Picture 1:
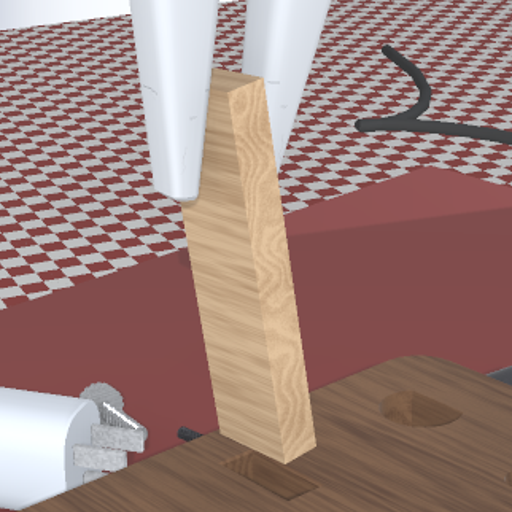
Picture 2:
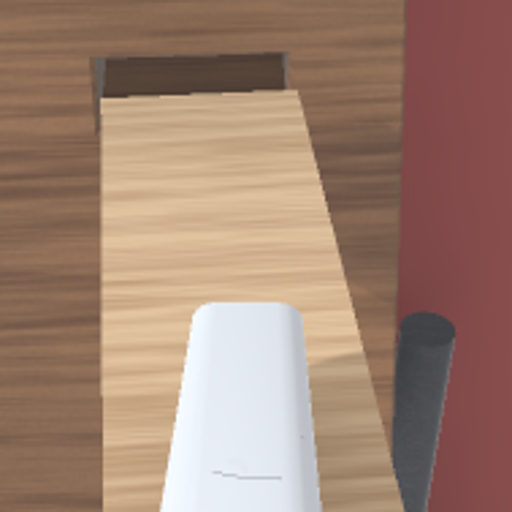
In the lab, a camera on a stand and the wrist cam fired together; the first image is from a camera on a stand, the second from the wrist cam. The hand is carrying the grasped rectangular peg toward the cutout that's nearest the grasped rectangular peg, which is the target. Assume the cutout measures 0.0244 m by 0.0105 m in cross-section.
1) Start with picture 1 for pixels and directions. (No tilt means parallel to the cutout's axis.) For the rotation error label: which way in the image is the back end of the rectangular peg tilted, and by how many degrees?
Left, 7°
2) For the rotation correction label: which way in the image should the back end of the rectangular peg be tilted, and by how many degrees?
Right, 7°
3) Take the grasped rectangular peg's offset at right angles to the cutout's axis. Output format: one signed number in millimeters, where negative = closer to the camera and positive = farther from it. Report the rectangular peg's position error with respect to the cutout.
0.7
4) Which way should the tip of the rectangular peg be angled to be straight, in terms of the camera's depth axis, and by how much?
Toward the camera, 3°
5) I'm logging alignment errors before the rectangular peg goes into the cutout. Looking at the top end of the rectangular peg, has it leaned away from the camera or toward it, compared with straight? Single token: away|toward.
toward
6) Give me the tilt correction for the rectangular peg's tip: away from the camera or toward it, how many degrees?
Toward the camera, 3°
